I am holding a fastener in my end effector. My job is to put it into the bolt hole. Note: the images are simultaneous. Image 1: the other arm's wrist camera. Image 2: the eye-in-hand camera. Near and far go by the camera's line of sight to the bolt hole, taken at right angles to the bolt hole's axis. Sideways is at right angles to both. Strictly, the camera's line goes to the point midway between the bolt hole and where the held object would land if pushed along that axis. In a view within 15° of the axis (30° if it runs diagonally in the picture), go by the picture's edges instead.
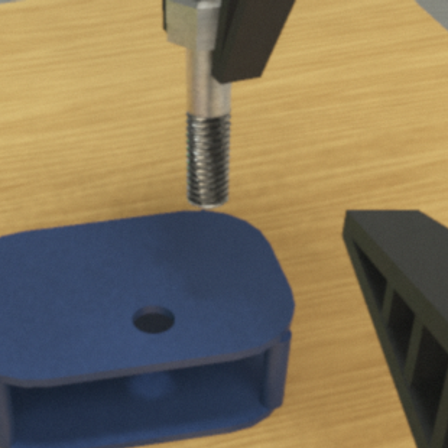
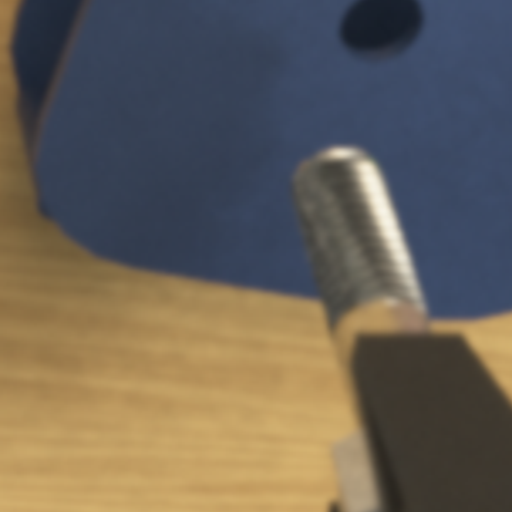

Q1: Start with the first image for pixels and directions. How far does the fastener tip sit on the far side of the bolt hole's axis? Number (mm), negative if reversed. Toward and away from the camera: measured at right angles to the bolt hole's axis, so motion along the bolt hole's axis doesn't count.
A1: 5.9

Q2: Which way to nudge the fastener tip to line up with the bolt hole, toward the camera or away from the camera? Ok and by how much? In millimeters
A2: 5.9 mm toward

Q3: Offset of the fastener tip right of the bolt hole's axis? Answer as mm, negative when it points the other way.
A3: 9.8

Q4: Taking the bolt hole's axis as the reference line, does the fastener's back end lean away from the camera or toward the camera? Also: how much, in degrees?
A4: 8° away

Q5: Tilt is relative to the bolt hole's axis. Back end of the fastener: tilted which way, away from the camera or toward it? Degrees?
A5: Away from the camera, 8°
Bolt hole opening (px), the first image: [153, 319]
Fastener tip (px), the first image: [207, 199]
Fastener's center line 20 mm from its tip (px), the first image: [208, 94]
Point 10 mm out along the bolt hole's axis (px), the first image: [153, 280]
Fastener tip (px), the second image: [334, 180]
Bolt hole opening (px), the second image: [381, 25]
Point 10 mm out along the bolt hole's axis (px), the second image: [412, 80]
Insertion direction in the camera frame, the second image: [-0.11, -0.61, 0.79]
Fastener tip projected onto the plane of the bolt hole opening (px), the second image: [267, 33]
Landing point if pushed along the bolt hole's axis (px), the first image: [203, 300]

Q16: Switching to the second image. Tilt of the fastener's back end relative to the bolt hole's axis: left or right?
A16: Left

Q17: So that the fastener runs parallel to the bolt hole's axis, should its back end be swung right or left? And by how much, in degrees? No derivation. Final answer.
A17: 6° right

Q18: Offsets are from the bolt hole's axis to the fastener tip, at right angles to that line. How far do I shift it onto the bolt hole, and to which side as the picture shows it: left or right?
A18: 10.1 mm to the right

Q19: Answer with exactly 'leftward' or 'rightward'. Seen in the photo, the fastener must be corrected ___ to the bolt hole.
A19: rightward
